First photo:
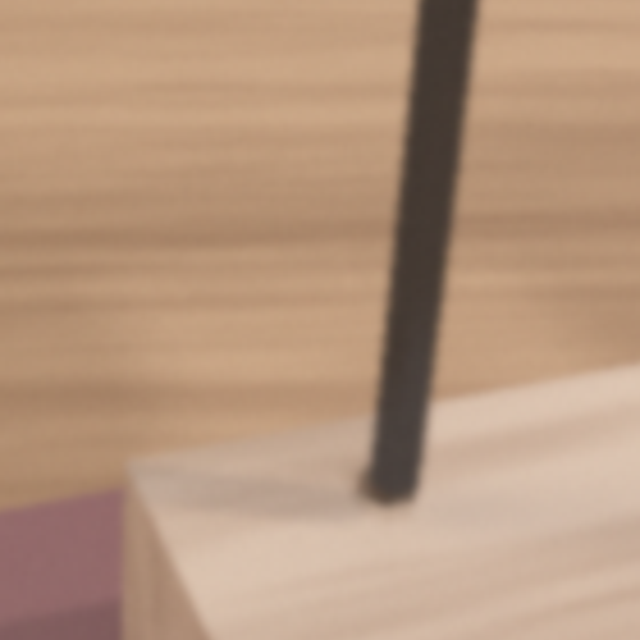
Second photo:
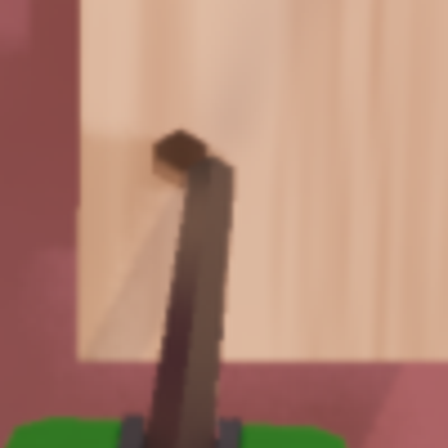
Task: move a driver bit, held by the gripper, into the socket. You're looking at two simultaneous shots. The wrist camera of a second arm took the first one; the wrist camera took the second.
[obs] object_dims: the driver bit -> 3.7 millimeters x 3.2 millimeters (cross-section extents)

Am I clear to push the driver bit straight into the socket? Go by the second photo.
Not yet. Move the driver bit 2.4 mm left. Then guide it straight in.
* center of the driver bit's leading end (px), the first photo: (394, 480)
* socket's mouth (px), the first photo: (387, 485)
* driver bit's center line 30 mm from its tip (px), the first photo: (443, 49)
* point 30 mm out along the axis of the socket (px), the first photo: (434, 68)
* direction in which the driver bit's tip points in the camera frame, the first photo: [-0.05, 0.77, 0.63]
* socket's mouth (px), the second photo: (180, 158)
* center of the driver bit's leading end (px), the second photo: (212, 178)
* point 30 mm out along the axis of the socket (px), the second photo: (154, 304)
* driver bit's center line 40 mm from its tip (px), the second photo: (185, 402)
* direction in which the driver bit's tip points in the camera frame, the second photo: [-0.12, -0.16, 0.98]
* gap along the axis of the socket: 2.5 mm
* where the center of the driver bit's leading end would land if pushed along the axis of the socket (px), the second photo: (213, 168)
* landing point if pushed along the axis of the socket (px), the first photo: (391, 511)
